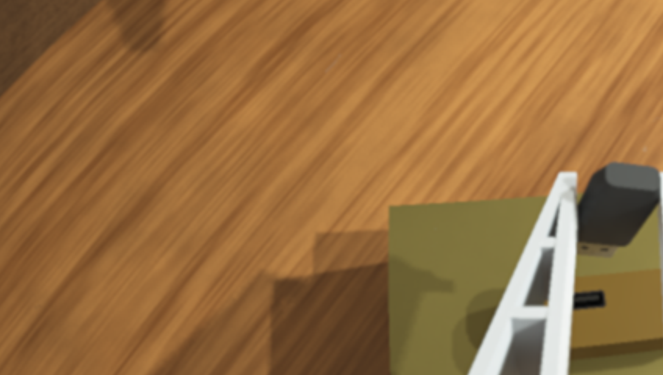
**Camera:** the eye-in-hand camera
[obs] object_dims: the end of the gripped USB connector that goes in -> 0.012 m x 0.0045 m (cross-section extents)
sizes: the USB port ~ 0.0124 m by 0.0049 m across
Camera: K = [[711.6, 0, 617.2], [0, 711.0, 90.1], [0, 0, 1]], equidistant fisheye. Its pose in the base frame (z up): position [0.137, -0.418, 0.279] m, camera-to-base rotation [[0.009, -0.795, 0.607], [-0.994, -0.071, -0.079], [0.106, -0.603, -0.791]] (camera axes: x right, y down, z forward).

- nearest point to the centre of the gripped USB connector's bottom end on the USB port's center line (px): (594, 248)
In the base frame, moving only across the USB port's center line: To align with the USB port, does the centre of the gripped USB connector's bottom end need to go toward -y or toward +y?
-y
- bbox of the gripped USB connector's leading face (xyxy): [567, 238, 611, 258]
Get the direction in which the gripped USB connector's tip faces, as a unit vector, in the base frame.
[0.04, 0.15, -0.99]
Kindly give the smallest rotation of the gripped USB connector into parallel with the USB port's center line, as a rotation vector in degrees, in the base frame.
[-9, 2, 0]
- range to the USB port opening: 23.0 cm
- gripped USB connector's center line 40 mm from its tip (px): (629, 182)
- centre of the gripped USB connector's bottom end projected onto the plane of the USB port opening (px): (580, 300)
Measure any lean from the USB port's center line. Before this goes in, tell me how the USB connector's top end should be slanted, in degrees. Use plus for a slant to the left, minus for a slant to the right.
+9°
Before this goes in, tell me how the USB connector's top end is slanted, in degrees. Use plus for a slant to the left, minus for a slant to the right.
-9°
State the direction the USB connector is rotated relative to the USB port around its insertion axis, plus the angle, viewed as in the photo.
clockwise, 8°
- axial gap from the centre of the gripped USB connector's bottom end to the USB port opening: 41 mm
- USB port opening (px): (584, 300)
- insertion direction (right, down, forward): [-0.11, 0.60, 0.79]
